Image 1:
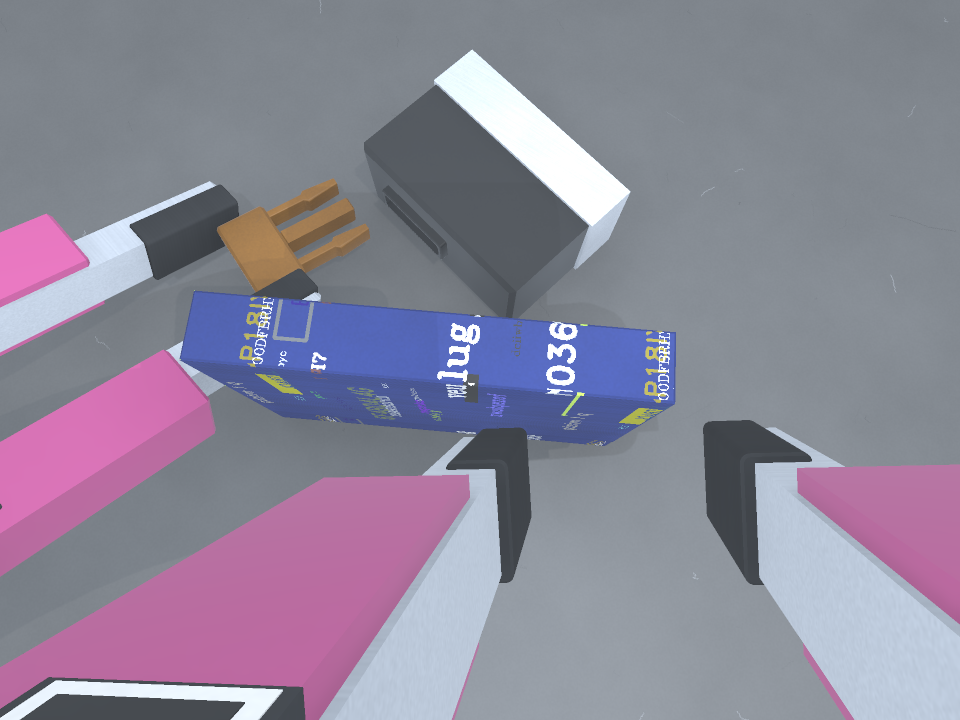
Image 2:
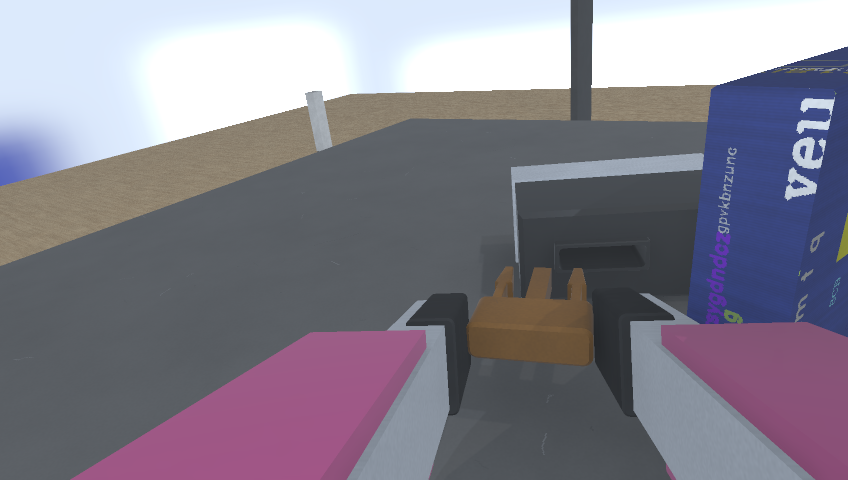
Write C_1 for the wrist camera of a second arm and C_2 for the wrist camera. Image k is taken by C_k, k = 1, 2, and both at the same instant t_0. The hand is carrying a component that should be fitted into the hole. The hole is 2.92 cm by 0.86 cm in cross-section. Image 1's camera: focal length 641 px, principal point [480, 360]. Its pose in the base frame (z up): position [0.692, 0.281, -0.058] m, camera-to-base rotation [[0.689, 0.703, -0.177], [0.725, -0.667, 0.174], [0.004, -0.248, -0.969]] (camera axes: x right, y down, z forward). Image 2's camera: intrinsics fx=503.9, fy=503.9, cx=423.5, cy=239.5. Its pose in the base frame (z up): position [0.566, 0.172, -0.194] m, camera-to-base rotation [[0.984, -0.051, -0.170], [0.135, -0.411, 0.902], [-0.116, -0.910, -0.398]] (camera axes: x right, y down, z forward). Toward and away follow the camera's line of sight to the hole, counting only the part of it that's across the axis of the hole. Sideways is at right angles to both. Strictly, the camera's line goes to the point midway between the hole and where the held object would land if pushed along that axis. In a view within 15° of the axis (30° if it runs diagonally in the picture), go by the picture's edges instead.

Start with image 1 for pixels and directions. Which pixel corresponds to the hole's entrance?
[411, 225]
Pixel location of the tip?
[351, 208]
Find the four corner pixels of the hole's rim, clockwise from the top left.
[384, 194], [437, 246], [438, 256], [387, 205]
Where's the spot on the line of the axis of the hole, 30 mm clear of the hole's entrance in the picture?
[350, 277]
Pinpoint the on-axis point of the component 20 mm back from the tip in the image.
[304, 233]
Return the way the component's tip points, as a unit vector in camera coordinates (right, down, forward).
[0.82, -0.51, 0.25]
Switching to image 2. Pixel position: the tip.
[543, 277]
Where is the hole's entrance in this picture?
[602, 257]
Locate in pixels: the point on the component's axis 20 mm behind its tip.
[537, 302]
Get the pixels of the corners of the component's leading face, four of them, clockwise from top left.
[505, 266], [582, 268], [582, 289], [506, 286]
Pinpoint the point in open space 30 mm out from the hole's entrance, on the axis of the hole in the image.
[620, 302]
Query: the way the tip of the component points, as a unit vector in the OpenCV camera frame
[0.30, -0.31, 0.90]
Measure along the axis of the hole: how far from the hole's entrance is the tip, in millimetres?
11 mm
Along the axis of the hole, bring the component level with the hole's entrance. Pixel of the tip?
[540, 262]
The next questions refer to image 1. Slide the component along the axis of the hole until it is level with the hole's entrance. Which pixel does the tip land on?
[374, 189]
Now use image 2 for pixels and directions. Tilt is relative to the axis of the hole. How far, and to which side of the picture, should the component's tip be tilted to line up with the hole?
7.3° to the left
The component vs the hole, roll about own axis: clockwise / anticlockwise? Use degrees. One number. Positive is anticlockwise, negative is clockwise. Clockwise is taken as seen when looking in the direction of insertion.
0.0
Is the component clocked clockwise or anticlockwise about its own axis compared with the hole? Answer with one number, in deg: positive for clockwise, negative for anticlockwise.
0.0
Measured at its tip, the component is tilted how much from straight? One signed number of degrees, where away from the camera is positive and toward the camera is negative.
+8.7°
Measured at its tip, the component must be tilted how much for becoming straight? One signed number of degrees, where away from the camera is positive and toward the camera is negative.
-8.7°
